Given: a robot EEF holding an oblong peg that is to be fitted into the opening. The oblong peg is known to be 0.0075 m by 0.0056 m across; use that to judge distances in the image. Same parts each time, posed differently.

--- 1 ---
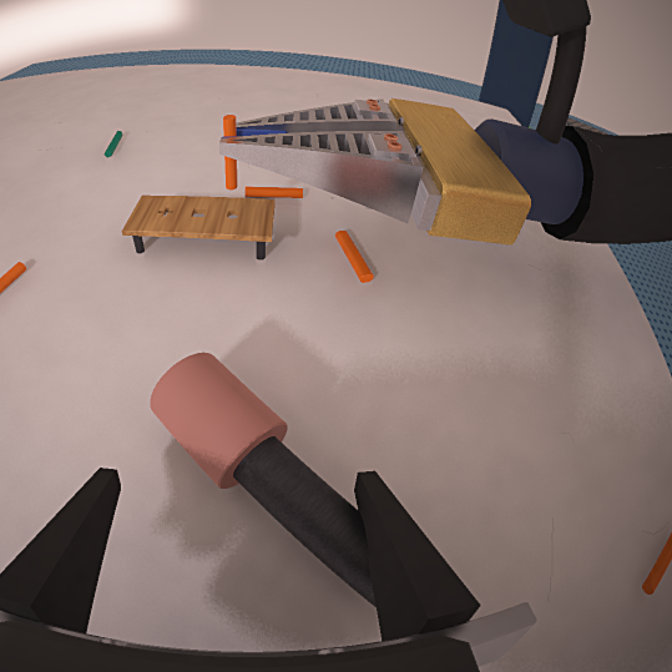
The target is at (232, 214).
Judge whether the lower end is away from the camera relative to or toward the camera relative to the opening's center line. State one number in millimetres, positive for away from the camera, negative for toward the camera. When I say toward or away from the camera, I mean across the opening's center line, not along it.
0.0
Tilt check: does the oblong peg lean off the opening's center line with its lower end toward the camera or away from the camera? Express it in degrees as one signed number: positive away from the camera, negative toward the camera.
0
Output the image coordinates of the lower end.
(231, 186)
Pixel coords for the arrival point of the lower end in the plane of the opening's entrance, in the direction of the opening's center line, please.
(232, 214)
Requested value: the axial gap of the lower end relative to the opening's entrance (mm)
17.0

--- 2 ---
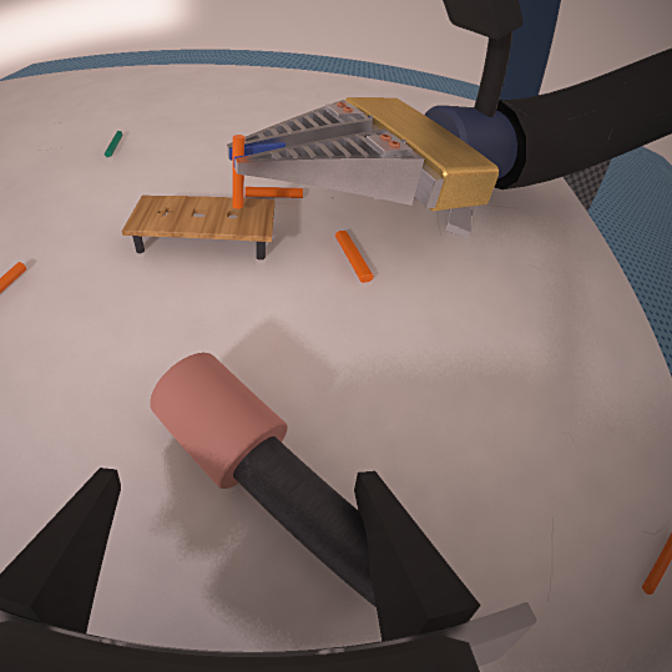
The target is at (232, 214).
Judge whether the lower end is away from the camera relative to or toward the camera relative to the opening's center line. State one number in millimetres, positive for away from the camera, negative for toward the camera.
-0.4
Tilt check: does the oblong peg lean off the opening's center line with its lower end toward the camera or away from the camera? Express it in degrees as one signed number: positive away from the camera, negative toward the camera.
-8
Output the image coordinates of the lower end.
(238, 205)
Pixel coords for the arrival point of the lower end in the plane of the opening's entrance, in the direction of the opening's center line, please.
(238, 214)
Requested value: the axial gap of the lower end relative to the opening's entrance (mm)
5.5

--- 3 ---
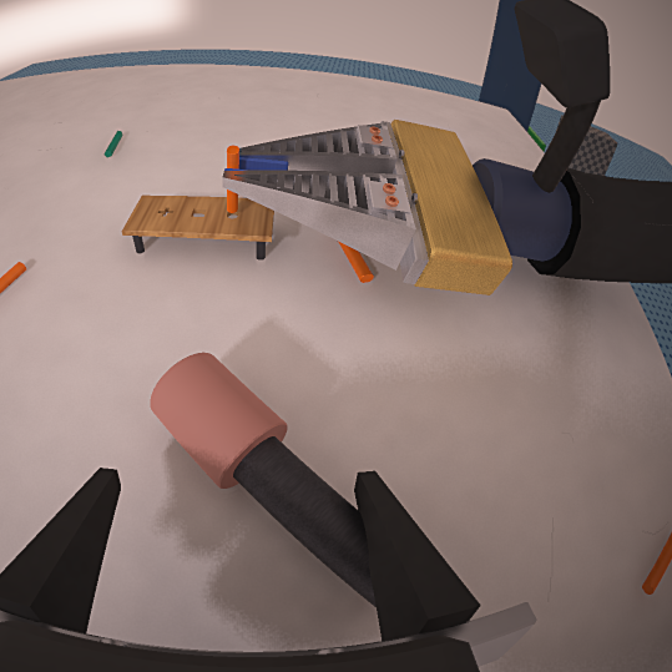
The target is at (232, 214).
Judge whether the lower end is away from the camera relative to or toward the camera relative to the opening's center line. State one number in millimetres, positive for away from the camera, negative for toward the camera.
0.0
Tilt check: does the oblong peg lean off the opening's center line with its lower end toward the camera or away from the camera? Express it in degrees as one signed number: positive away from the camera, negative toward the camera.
10
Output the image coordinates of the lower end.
(232, 208)
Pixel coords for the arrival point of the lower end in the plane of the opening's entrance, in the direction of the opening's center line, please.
(232, 214)
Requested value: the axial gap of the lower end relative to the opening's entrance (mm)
3.8

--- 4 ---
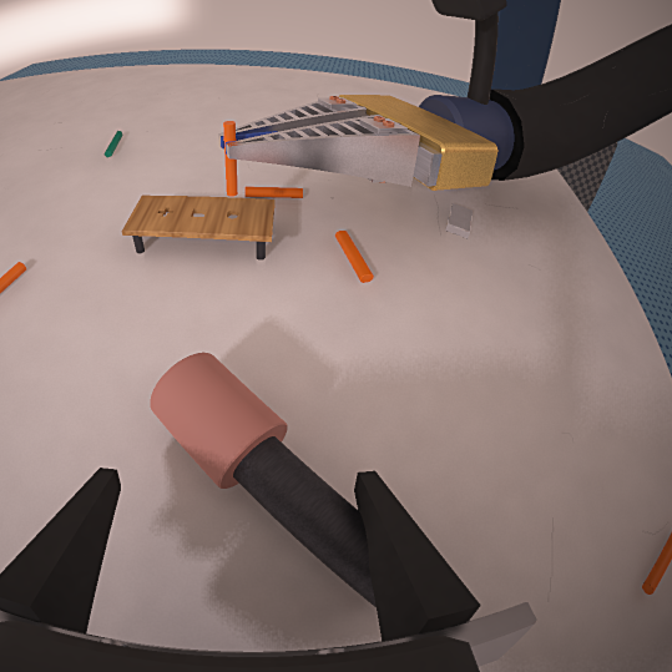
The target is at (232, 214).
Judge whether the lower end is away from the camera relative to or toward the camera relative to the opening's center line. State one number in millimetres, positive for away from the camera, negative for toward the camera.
-0.1
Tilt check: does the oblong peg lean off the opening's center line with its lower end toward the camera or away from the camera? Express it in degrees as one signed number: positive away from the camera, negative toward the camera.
-6
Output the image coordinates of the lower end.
(232, 193)
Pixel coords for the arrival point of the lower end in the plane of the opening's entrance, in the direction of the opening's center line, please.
(232, 214)
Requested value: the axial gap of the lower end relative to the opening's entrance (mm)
13.0

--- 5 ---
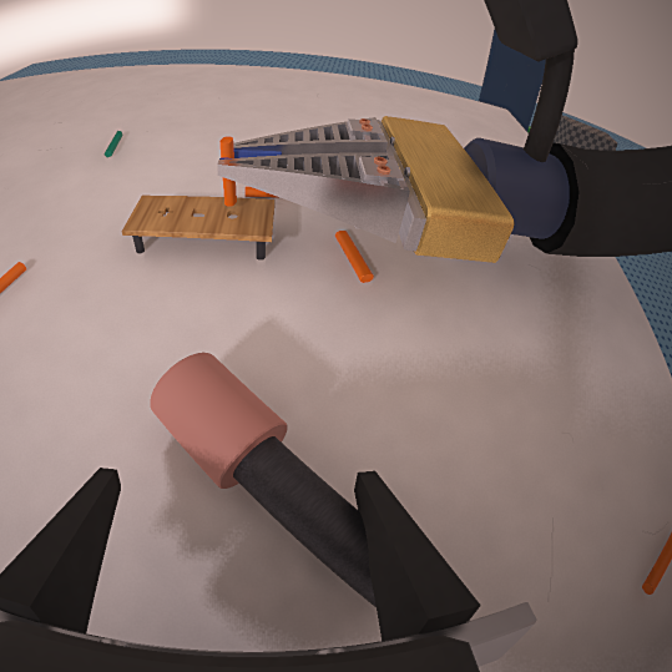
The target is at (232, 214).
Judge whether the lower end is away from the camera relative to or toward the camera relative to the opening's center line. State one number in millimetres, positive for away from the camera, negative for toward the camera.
3.9
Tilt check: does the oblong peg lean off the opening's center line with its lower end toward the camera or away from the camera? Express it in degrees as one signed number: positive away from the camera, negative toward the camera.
2
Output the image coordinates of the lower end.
(230, 202)
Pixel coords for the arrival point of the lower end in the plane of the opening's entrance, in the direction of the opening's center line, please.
(231, 210)
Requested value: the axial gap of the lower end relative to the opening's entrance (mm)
4.8

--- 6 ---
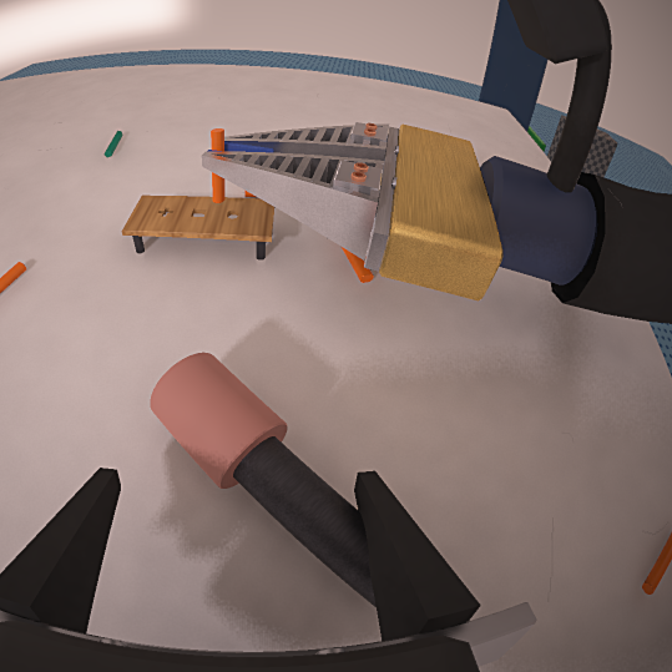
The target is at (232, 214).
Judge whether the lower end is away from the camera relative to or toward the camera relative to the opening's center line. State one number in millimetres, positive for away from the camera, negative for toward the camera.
-0.4
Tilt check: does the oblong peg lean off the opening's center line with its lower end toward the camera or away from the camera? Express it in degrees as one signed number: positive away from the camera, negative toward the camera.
-8
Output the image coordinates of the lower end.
(218, 200)
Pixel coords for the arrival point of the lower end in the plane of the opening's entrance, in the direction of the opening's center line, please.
(219, 215)
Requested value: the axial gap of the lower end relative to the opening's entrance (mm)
9.3

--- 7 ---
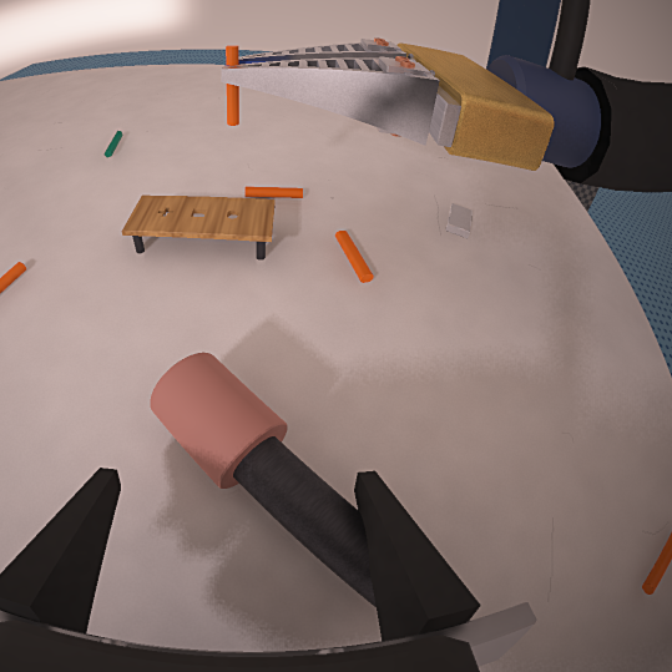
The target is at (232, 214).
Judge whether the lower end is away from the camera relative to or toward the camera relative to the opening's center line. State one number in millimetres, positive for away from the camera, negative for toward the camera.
3.6
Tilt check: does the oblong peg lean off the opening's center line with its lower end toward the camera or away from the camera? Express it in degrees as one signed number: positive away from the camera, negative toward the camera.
-5
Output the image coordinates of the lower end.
(233, 123)
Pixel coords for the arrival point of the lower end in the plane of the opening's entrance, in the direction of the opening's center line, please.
(235, 210)
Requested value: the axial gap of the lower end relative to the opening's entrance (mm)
49.1

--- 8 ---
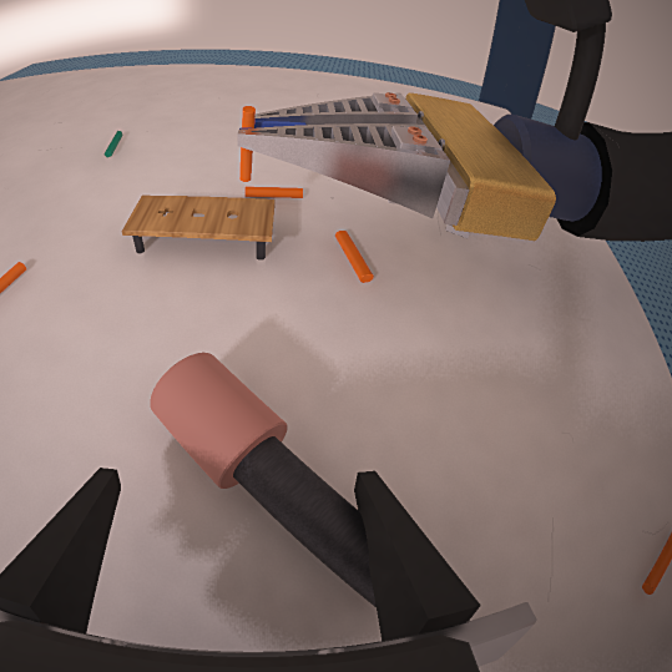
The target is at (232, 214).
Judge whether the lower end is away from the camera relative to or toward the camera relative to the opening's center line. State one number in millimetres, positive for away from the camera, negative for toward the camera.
-1.8
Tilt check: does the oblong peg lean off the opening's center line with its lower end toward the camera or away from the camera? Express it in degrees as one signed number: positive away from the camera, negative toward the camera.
5
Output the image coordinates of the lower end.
(245, 177)
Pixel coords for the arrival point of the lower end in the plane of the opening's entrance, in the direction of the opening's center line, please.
(245, 215)
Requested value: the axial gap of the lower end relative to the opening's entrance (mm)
22.6
